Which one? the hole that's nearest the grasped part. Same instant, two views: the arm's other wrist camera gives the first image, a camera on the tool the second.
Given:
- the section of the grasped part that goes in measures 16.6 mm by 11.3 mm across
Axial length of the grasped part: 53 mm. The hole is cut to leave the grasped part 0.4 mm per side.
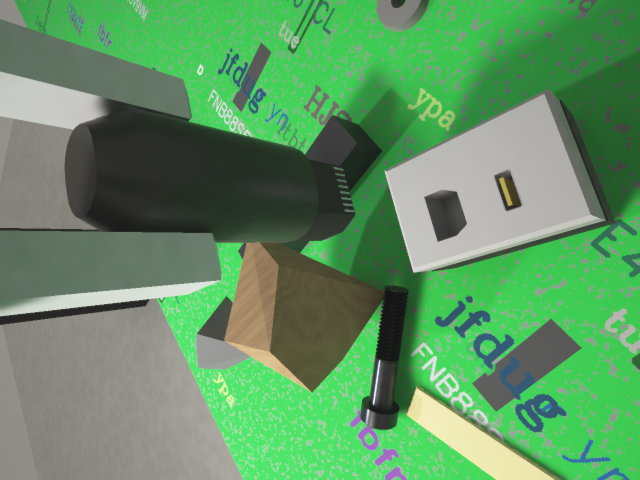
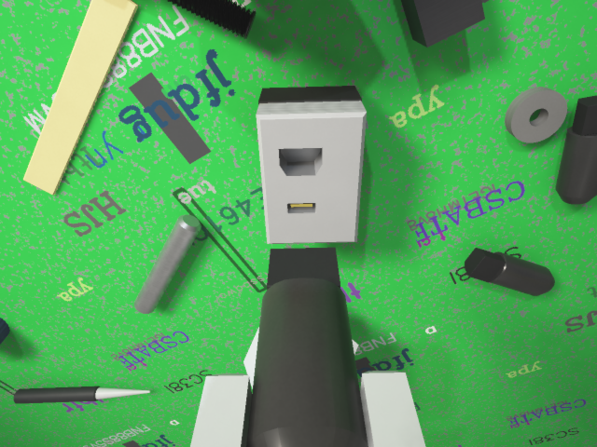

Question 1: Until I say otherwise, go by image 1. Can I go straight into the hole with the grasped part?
Yes. It's lined up and straight, so push it straight in.
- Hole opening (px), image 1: (446, 213)
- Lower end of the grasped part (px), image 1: (331, 199)
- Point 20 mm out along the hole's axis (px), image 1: (419, 210)
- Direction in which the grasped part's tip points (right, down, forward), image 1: [0.65, 0.00, 0.76]
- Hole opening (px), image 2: (300, 162)
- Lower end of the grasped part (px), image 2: (303, 264)
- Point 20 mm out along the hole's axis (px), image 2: (301, 185)
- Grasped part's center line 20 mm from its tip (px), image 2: (304, 322)
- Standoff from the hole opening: 65 mm
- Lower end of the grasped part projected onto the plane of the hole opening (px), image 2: (300, 162)
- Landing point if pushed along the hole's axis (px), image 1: (446, 213)
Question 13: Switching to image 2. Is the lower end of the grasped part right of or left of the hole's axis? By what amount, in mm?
0 mm
